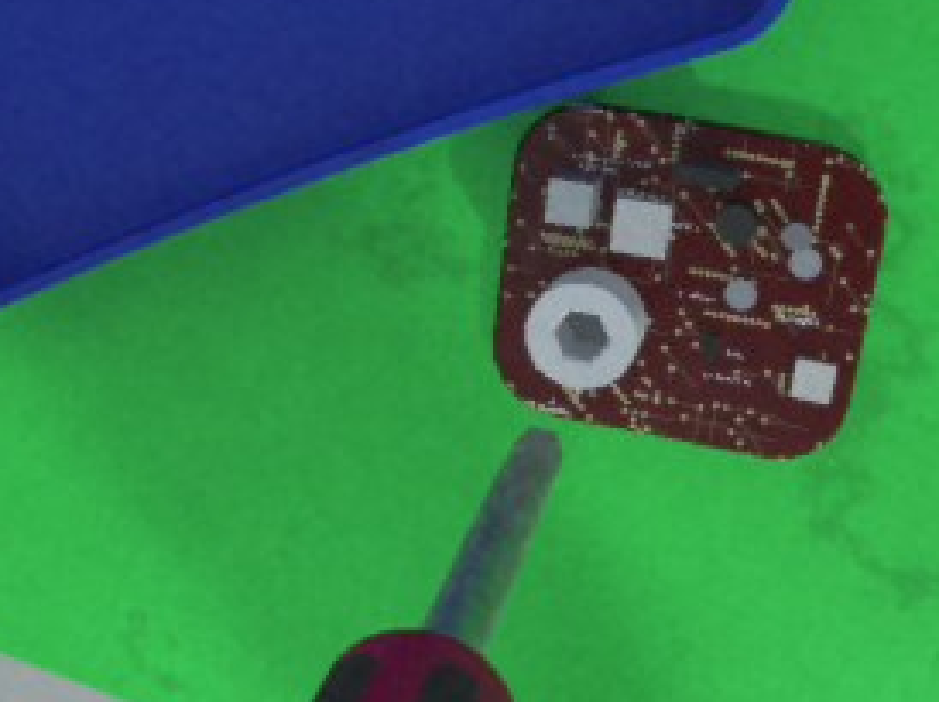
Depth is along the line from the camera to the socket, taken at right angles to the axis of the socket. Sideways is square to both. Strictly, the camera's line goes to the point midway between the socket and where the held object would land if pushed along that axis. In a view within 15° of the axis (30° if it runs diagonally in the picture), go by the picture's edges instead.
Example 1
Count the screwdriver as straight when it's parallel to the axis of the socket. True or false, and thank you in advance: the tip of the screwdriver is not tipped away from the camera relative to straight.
False

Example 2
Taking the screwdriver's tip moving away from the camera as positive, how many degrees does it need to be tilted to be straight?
-2°

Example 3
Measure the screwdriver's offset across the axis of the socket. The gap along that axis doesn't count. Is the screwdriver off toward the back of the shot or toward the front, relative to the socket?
Toward the back

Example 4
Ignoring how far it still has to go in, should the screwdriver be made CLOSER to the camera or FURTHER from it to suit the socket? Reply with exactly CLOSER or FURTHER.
CLOSER

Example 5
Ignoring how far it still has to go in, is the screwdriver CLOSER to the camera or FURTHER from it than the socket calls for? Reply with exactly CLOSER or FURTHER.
FURTHER

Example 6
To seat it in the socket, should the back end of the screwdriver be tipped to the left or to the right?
left

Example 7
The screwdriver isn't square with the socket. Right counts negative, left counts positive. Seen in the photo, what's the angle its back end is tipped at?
-2°

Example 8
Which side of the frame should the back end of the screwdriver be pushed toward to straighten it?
Left
